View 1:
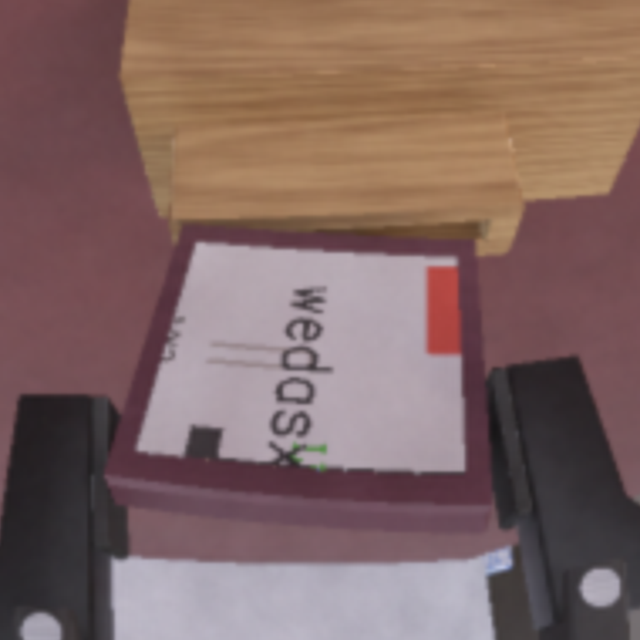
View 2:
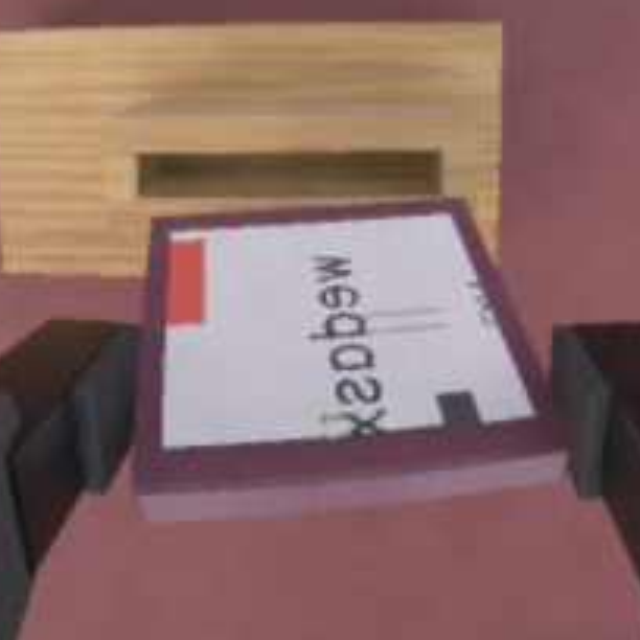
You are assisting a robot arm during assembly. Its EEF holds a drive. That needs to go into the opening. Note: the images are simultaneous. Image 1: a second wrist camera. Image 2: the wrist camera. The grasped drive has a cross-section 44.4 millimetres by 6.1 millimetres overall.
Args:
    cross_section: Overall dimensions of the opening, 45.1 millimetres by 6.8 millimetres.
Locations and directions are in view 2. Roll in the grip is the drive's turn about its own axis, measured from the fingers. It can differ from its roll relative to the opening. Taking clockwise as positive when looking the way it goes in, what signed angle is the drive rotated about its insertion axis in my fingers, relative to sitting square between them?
2°
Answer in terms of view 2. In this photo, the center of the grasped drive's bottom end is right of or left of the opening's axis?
right
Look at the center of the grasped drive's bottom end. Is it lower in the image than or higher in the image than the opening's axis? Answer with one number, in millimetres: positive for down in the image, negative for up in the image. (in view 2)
6.1
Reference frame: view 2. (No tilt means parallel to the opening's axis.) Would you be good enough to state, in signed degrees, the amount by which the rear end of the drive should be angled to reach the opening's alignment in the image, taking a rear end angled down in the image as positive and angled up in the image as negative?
-21°
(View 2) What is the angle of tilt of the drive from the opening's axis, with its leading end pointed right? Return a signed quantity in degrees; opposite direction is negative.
-8
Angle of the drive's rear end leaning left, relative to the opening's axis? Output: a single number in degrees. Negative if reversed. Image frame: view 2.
-8
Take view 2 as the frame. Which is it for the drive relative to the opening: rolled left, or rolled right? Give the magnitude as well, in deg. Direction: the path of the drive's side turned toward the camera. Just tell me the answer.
0°
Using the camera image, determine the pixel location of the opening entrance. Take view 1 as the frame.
(347, 240)
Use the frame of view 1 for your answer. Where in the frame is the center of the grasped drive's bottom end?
(328, 245)
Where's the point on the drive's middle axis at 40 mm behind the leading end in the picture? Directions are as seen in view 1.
(301, 458)
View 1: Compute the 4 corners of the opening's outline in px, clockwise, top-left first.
(204, 235), (488, 221), (482, 241), (209, 254)
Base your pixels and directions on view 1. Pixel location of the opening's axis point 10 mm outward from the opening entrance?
(352, 296)
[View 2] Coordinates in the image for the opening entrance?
(287, 175)
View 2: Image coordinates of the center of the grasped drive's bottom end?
(309, 221)
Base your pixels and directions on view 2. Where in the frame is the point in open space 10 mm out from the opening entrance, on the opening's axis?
(281, 188)
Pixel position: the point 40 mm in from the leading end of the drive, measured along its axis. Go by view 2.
(348, 431)
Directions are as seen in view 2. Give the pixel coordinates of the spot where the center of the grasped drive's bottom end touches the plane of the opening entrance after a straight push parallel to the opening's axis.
(310, 215)
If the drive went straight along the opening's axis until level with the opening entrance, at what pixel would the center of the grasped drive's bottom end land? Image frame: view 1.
(326, 222)
